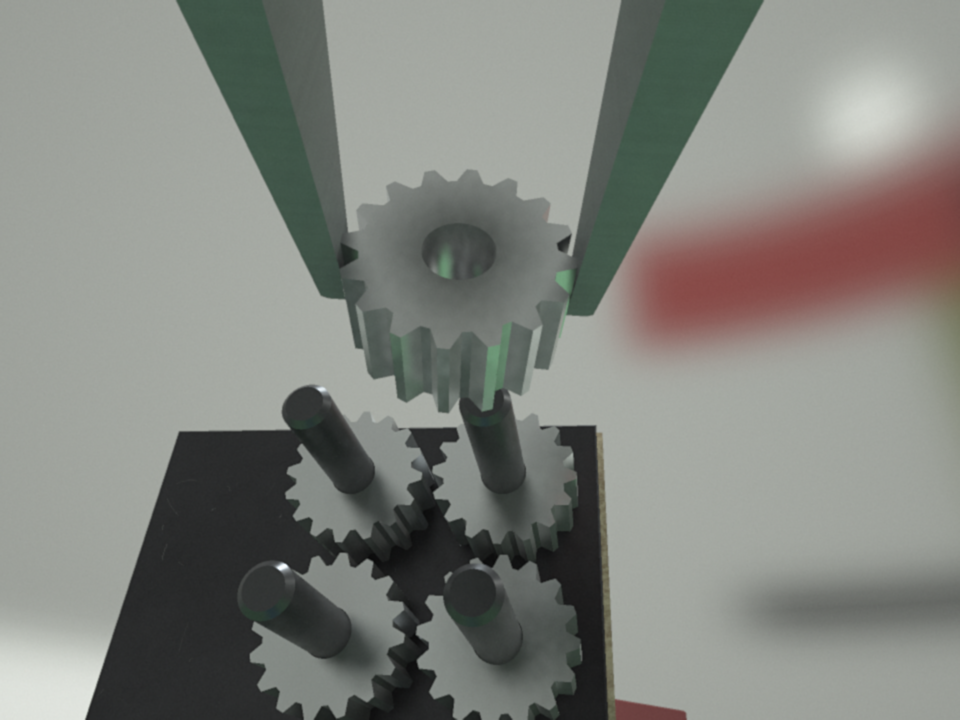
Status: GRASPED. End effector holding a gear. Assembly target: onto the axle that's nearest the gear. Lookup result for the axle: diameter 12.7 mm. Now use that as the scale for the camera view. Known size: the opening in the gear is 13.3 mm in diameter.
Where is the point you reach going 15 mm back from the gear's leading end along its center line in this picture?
(458,273)
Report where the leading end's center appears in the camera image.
(457,322)
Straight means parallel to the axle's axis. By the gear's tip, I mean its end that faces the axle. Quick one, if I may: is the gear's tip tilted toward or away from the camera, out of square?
Away
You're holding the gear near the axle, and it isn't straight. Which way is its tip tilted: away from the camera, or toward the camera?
away
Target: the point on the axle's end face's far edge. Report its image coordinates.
(479,383)
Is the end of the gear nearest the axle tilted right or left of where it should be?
left
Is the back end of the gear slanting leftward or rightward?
It slants rightward.
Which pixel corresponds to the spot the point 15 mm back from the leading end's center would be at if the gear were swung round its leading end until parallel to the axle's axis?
(443,274)
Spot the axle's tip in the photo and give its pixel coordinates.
(484,399)
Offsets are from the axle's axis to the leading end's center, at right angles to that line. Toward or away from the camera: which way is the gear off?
Away from the camera
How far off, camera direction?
0.8 mm too far from the camera.
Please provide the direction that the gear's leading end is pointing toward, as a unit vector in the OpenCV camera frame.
[-0.04, 0.54, 0.84]
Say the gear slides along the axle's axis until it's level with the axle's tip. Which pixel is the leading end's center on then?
(478,398)
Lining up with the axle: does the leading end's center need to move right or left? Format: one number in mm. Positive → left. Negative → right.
-1.2
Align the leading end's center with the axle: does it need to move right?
yes
